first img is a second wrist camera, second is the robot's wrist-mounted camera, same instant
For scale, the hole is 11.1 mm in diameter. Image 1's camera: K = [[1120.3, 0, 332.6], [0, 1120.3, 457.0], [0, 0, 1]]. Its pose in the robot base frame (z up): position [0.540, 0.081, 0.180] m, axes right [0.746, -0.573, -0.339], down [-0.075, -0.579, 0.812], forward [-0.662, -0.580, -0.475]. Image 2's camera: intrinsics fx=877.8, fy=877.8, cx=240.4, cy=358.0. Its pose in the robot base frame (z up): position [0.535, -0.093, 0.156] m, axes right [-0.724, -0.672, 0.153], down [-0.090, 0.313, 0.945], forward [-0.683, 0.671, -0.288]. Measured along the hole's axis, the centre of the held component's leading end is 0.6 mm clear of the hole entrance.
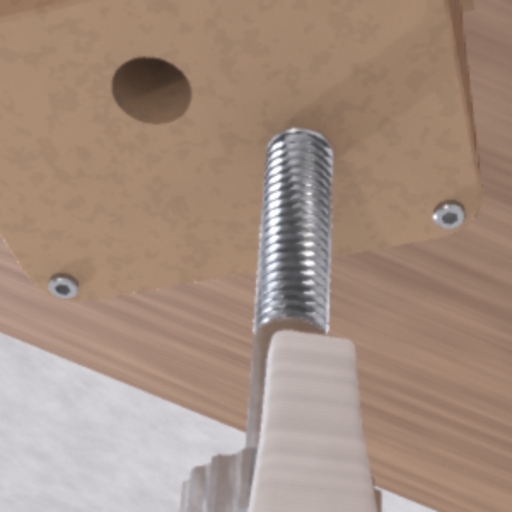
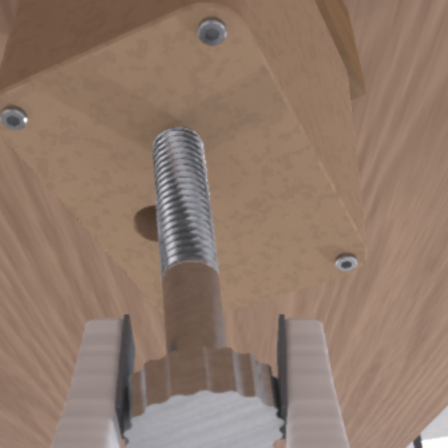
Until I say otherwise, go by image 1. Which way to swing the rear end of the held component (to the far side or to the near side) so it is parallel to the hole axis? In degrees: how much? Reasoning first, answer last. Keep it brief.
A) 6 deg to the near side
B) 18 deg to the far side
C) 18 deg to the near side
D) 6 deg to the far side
Tip at x=300, y=150
20 mm back along its center line: x=294, y=258
If it were straight, that would be at x=297, y=248
The difference has a component of 11.1 px to the far side
At about 5.39 px/mm, that's 11.1 / 5.39 = 2.1 mm
Its rear end leans asin(2.1 / 20) = 6° that way, so its tip points to the near side
Answer: A
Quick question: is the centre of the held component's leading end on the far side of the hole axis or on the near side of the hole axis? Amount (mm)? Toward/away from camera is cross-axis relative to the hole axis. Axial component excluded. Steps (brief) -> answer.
Image 1: tip at x=300, y=150, hole at x=151, y=91
Image 2: tip at x=177, y=145, hole at x=158, y=224
Let g be the gap along the axis, d the offset away from image 1's camera, and s the offset to the right in image 1
s ≈ 21.5 mm
In image 1 it looks 3.8 mm out along the axis: 0.61 g + 0.79 d - 0.09 s = 3.8
In image 2 it looks -15.1 mm out along the axis: 0.72 g - 0.13 d - 0.68 s = -15.1
Solving: g = 0.6 mm, d = 6.8 mm
Answer: Far side, 6.8 mm
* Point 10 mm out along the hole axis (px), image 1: x=144, y=138
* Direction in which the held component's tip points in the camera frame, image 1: [0.02, -0.87, 0.49]
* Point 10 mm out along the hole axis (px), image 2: x=156, y=259
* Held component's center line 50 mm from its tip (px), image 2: x=197, y=357
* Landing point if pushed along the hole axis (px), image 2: x=178, y=143
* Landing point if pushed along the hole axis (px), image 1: x=300, y=148
